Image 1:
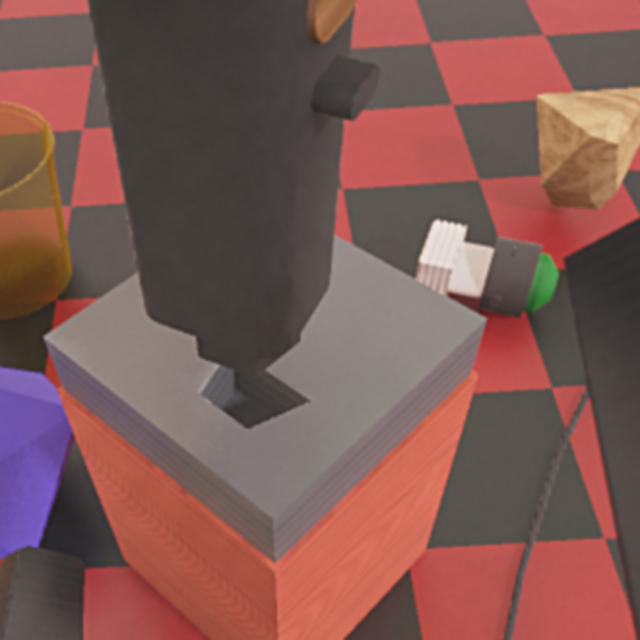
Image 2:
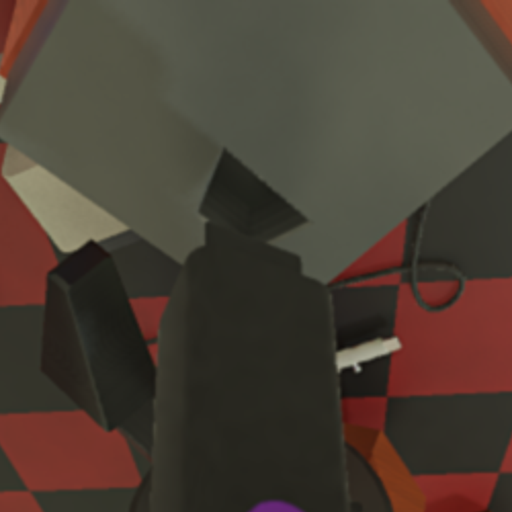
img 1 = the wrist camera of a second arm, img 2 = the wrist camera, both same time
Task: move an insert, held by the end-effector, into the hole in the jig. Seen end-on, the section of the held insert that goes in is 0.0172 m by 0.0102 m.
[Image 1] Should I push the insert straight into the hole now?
Not yet. Turn the insert 18° clockwise, as seen from its rear end. Then slide it straight in.
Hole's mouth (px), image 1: (246, 390)
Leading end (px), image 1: (240, 348)
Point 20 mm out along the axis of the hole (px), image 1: (240, 307)
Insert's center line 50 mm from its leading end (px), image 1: (226, 39)
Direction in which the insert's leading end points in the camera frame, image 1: [0.02, 0.55, 0.83]
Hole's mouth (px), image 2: (245, 211)
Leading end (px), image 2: (242, 260)
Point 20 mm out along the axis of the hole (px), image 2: (244, 294)
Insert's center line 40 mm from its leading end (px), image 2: (246, 453)
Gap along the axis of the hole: 11.4 mm
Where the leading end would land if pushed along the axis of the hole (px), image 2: (243, 215)
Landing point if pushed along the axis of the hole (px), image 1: (244, 392)
